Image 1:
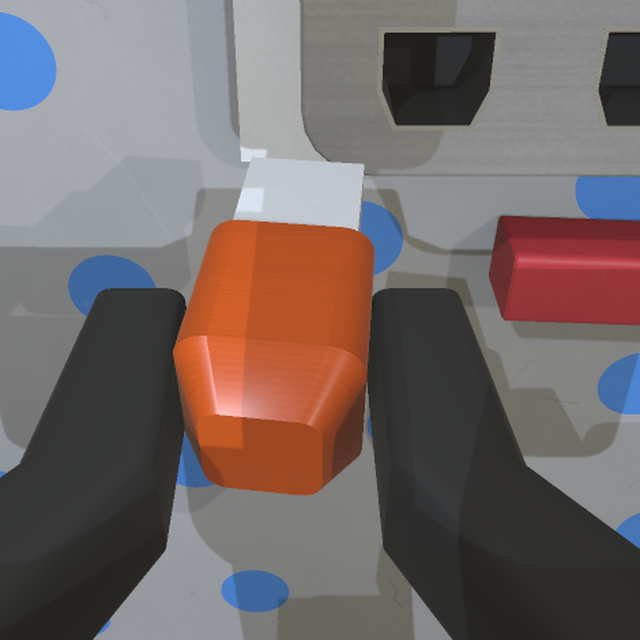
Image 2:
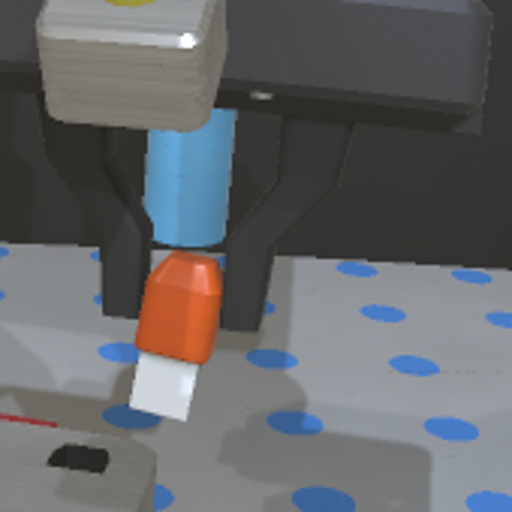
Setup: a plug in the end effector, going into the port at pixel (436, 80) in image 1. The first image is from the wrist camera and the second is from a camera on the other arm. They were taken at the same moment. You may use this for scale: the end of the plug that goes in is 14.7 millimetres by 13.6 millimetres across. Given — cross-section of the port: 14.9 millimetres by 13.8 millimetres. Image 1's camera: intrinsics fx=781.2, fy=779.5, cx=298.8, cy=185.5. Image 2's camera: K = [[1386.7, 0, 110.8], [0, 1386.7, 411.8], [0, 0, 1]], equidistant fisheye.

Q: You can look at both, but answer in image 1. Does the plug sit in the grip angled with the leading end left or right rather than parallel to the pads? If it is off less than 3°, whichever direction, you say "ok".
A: right

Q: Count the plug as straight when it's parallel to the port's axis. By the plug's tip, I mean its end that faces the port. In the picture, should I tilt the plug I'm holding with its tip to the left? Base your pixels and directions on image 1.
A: Yes

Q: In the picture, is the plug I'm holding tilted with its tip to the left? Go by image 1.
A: No

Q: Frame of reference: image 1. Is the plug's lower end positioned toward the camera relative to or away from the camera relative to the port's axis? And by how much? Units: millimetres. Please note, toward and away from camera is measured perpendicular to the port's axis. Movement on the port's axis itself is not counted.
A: away, 10.0 mm

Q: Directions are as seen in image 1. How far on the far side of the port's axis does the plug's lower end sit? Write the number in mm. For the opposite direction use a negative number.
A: 10.0

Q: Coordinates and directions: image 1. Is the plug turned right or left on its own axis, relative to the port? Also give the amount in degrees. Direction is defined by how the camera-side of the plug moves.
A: right, 1°

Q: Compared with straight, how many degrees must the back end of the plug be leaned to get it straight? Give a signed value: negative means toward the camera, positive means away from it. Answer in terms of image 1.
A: -7°

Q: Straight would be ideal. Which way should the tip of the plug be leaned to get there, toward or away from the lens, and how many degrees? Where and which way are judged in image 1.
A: Away from the lens, 7°
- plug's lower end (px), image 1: (308, 200)
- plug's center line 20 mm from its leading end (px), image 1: (288, 308)
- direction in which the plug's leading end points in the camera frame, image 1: [0.12, -0.61, 0.79]
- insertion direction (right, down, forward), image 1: [0.02, -0.49, 0.87]
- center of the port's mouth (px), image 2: (80, 457)
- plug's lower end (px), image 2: (161, 407)
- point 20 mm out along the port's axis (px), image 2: (84, 385)
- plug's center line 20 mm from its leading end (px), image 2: (177, 332)
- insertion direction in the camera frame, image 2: [-0.06, 0.91, 0.42]
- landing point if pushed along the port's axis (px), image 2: (158, 446)
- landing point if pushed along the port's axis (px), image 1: (309, 162)
